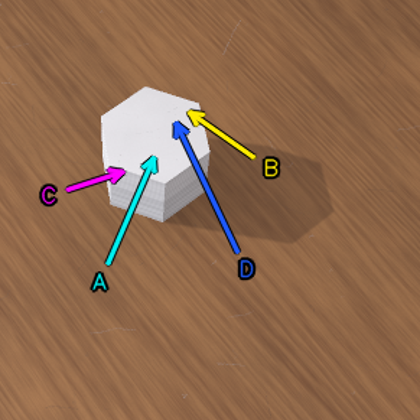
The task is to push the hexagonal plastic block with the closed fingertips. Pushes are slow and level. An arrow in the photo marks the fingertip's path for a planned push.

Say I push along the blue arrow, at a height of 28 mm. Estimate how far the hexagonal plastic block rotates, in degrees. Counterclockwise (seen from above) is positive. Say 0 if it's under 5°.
41
